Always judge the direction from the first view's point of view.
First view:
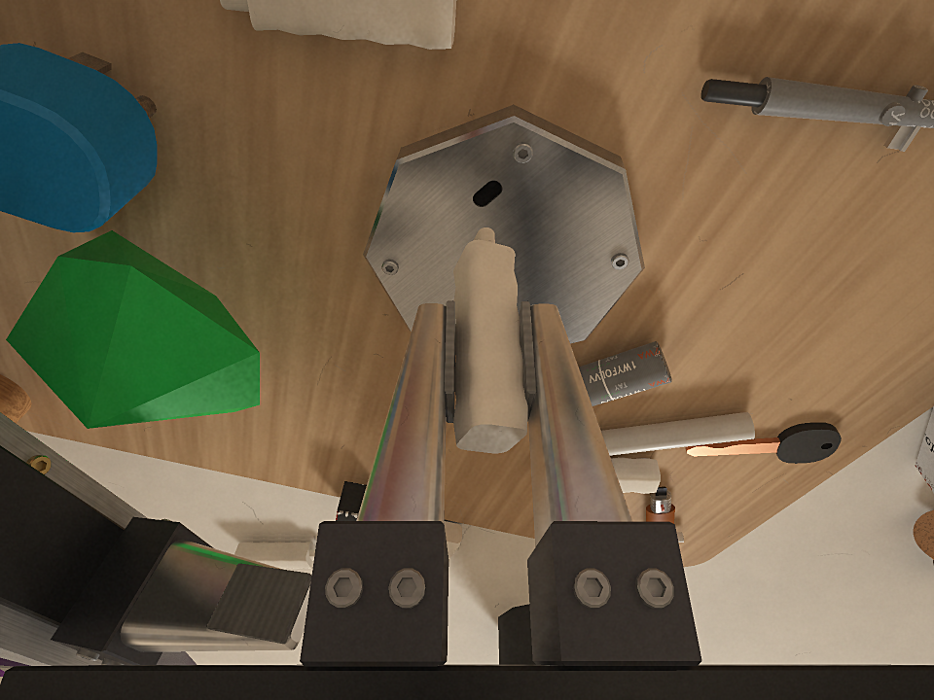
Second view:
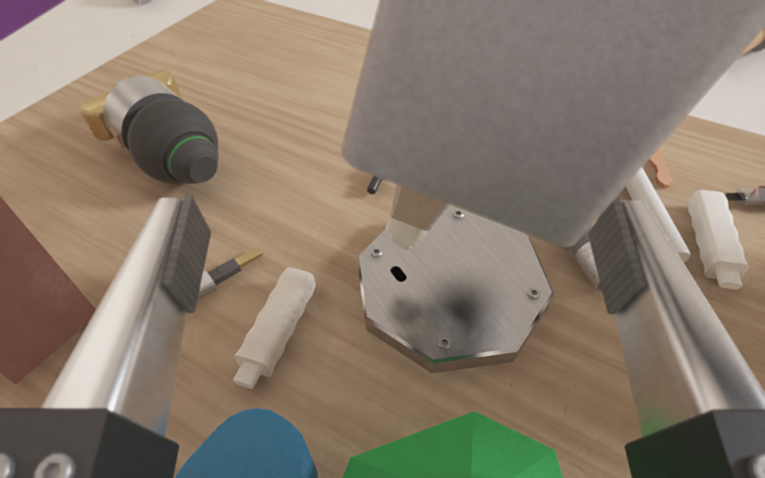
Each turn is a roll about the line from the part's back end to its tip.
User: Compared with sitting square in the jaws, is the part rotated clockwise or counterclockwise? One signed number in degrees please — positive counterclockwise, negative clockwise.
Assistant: -19.4
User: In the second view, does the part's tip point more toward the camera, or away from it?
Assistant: away
